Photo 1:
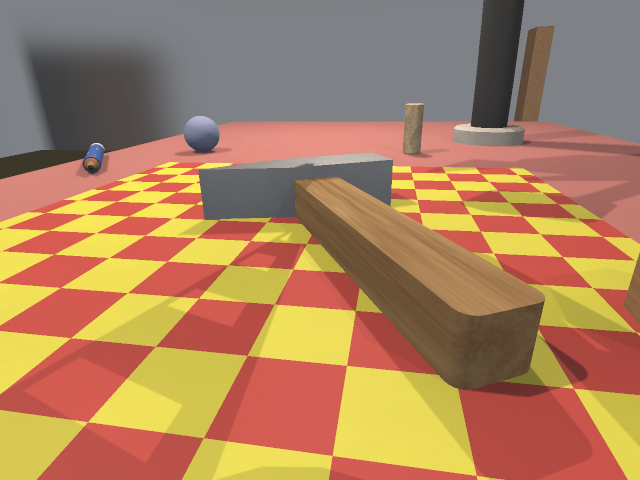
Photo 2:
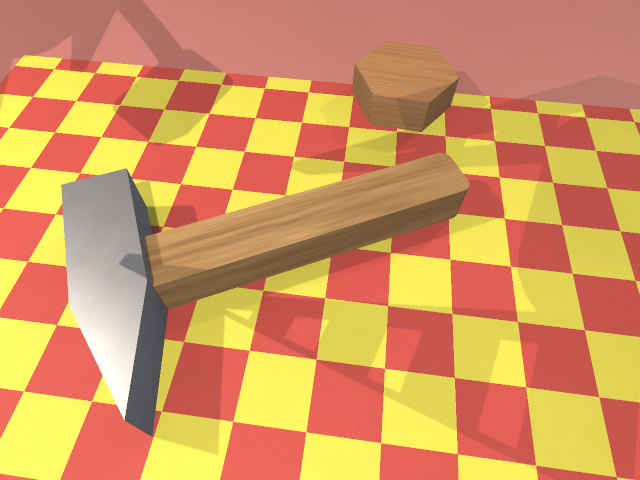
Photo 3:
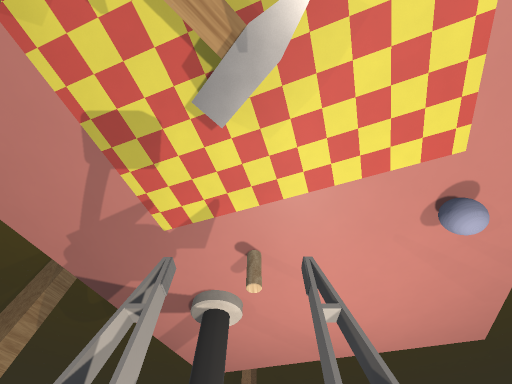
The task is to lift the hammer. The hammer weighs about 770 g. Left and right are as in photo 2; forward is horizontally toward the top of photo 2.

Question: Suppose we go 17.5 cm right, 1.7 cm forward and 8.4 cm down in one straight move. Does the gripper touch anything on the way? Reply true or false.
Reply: false
